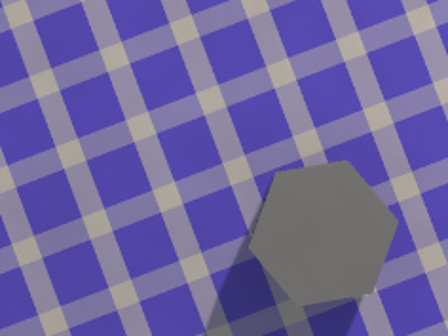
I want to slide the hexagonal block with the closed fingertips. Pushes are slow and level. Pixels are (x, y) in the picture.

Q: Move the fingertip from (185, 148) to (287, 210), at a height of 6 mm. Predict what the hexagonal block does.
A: It slides along with almost no turn.
